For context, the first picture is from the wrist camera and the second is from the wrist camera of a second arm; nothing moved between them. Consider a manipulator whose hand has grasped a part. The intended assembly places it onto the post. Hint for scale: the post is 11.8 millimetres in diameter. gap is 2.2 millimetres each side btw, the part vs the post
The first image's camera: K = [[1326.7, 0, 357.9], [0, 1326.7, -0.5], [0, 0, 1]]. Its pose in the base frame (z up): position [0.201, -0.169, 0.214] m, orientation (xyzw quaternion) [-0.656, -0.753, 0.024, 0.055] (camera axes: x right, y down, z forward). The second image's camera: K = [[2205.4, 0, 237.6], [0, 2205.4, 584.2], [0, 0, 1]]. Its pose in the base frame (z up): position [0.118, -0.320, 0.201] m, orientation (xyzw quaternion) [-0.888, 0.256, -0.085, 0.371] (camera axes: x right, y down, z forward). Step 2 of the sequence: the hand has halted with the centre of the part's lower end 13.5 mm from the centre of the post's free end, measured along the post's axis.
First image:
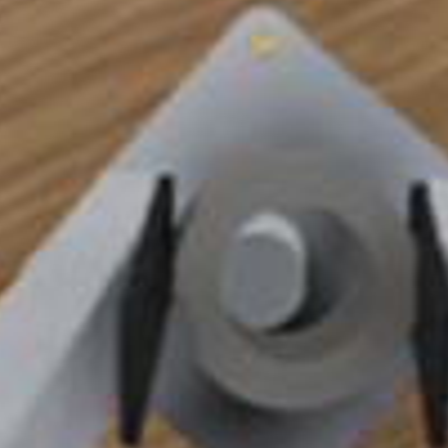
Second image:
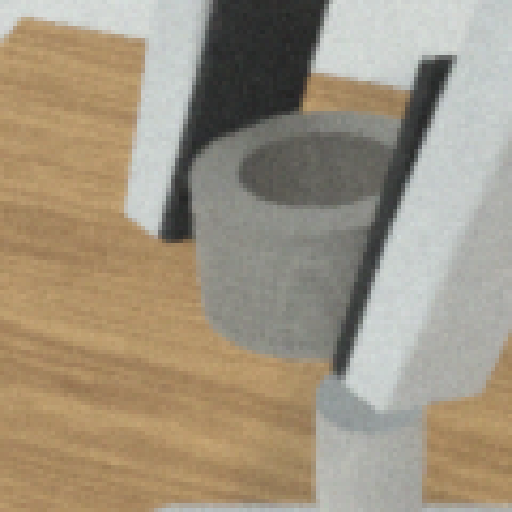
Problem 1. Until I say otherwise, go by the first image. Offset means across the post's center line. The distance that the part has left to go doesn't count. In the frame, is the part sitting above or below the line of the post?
Above
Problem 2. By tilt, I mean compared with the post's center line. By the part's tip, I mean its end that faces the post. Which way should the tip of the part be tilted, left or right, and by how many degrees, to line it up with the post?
Right, 7.1 degrees
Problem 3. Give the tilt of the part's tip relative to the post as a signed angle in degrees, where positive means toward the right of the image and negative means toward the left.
-7.1°
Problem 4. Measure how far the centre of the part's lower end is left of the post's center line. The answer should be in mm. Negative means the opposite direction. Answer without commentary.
-3.1
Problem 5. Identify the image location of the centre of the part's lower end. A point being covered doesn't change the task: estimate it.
[282, 262]
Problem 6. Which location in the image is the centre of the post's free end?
[258, 280]
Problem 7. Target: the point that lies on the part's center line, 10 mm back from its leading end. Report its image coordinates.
[293, 276]
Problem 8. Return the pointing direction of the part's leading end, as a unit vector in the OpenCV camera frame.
[-0.17, 0.05, 0.98]
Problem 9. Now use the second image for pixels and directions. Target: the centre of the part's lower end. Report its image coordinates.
[326, 296]
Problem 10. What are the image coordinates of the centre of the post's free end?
[370, 397]
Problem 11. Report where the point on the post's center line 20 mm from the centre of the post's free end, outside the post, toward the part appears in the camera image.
[371, 245]
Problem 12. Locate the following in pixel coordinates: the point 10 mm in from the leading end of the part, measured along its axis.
[321, 209]
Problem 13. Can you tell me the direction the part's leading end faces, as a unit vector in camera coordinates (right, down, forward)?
[0.07, 0.79, 0.61]
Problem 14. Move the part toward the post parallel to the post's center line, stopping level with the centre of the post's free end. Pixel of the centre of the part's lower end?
[327, 397]
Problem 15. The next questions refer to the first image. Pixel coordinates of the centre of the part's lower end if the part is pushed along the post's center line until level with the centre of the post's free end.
[283, 252]
